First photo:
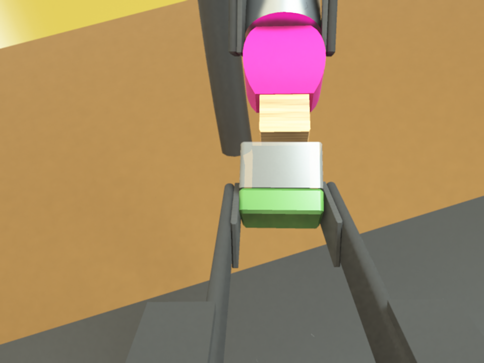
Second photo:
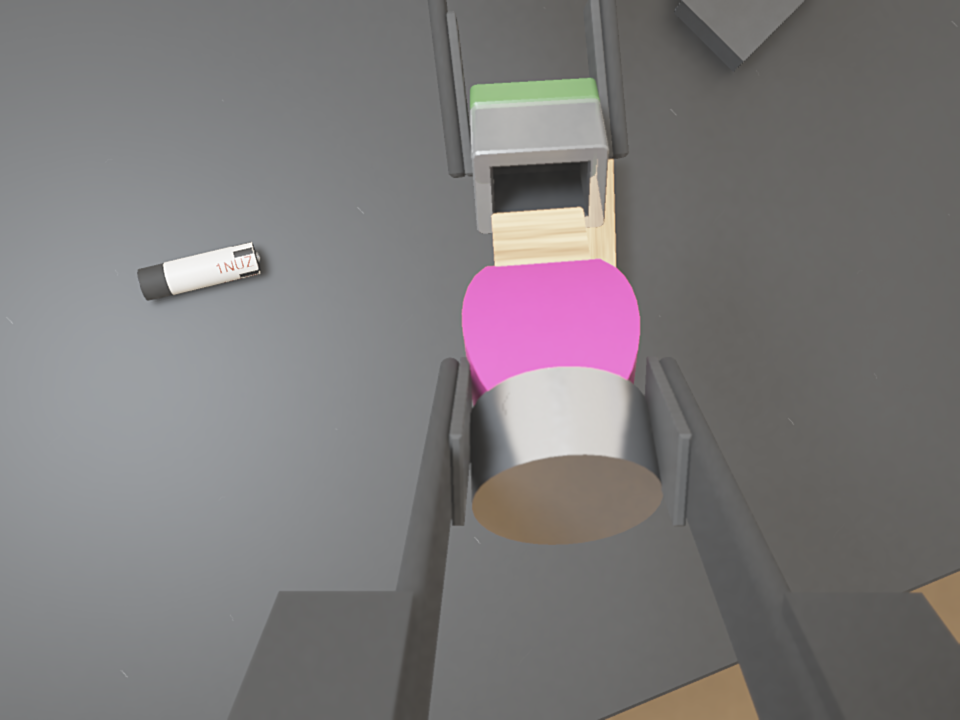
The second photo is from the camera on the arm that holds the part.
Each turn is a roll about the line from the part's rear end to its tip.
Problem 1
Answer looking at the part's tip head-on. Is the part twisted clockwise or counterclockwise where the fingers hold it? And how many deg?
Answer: 2° clockwise
